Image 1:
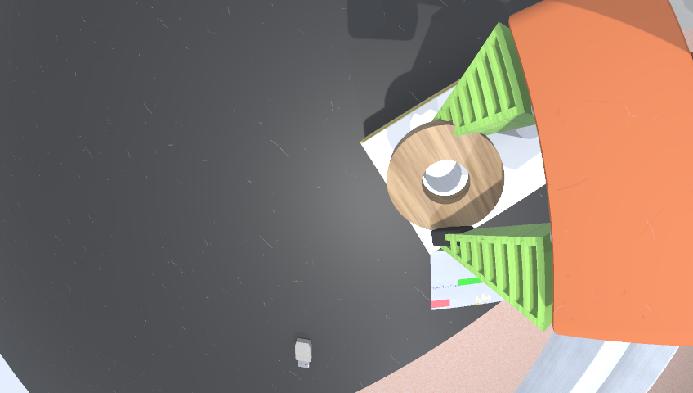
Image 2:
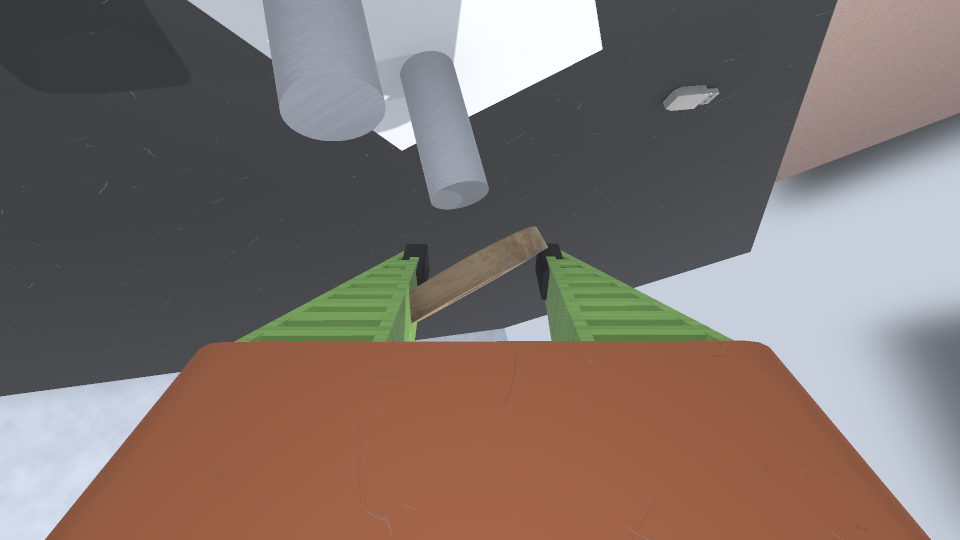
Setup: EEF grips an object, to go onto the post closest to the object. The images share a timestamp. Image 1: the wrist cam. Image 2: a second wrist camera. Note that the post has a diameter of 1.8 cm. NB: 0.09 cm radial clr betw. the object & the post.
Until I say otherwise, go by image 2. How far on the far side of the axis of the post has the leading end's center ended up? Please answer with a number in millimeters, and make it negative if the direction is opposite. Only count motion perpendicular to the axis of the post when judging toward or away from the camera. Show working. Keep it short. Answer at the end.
Image 2: leading end at x=464, y=267, post at x=460, y=196
Image 1: leading end at x=445, y=175, post at x=443, y=174
Let g be the gap along the axis, d the offset away from image 2's camera, and s the offset to the right in image 2
s ≈ -4.0 mm
In image 2 it looks 20.4 mm out along the axis: 0.91 g + 0.41 d + 0.01 s = 20.4
In image 1 it looks -0.1 mm across the axis (down is positive): 0.82 d + 0.57 s = -0.1
Solving: g = 21.3 mm, d = 2.7 mm
Answer: +2.7

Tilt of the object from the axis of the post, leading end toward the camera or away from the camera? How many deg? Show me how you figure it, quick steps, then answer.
Leading end at x=464, y=267
10 mm back along its center line: x=481, y=297
If it were straight, that would be at x=473, y=300
The difference has a component of 0.9 px away from the camera
At about 0.55 px/mm, that's 0.9 / 0.55 = 1.6 mm
Its rear end leans asin(1.6 / 10) = 9° that way, so its leading end points toward the camera
Answer: toward, 9 deg
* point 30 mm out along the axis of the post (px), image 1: x=457, y=188
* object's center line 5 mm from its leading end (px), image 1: x=445, y=180
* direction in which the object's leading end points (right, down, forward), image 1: [0.22, -0.51, 0.83]
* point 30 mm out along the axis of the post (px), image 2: x=485, y=291
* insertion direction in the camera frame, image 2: [-0.25, -0.94, 0.23]
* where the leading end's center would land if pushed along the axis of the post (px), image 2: x=448, y=202
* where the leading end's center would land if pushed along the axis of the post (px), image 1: x=437, y=167

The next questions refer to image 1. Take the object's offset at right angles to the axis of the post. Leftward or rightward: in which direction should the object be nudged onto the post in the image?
Rightward

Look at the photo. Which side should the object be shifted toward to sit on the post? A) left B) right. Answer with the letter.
B

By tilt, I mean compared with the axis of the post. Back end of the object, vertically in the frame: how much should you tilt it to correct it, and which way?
16°, up

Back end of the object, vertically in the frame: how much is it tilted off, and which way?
16°, down
